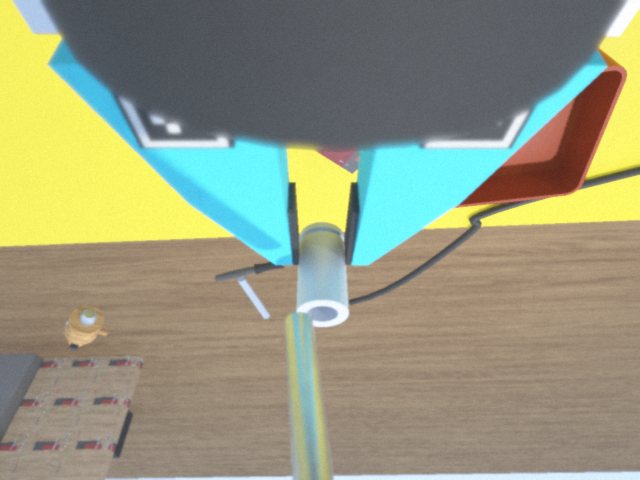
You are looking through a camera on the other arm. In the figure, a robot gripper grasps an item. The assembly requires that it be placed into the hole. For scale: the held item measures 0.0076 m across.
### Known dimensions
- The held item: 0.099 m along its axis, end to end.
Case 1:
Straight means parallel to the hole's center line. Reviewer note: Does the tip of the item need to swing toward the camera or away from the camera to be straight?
The tip needs to swing 14° toward the camera.
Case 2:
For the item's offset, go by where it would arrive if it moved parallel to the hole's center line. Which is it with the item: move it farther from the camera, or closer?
Move it farther from the camera, 10 mm.
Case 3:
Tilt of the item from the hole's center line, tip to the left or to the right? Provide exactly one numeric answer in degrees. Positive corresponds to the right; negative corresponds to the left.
-6
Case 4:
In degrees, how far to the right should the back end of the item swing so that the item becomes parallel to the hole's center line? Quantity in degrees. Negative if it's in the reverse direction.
-6
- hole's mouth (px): (322, 314)
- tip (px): (298, 321)
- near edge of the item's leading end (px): (298, 311)
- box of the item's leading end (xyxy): [284, 311, 313, 331]
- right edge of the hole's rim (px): (338, 314)
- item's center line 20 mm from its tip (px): (305, 389)
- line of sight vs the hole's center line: 60°
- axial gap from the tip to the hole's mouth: 8 mm
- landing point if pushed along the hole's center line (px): (299, 295)
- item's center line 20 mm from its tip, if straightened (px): (296, 399)
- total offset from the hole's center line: 12 mm
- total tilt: 15°
